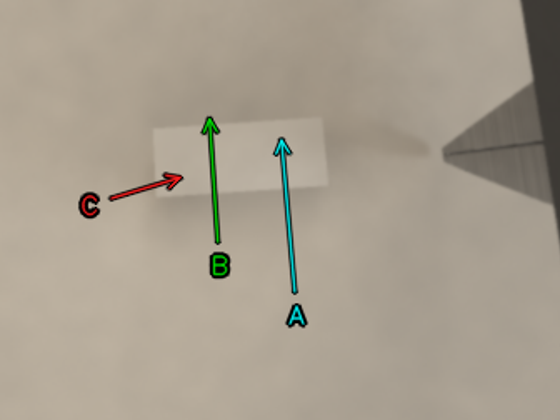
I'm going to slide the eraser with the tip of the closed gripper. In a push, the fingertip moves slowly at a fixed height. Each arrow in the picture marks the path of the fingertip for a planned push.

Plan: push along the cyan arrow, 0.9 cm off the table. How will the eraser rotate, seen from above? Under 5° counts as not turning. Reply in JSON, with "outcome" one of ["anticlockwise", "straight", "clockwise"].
{"outcome": "anticlockwise"}
